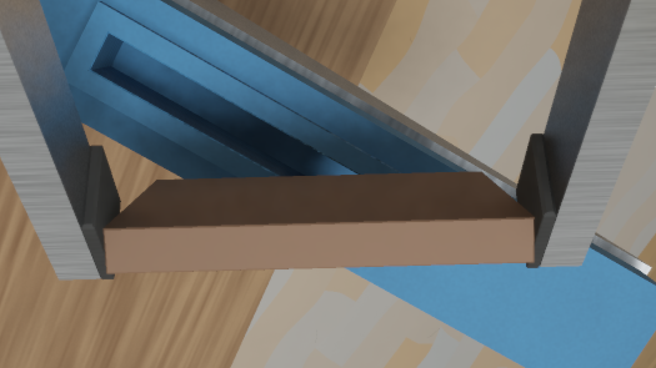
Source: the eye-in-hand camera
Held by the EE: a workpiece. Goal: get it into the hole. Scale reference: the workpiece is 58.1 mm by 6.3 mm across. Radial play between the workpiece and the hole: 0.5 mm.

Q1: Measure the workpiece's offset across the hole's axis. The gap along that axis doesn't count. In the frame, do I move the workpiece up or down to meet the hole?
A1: up
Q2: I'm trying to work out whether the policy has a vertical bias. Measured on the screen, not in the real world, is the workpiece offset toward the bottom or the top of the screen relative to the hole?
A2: Bottom
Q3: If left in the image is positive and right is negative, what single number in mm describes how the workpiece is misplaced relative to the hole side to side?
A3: -12.9 mm
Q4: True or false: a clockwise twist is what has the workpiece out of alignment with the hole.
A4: False
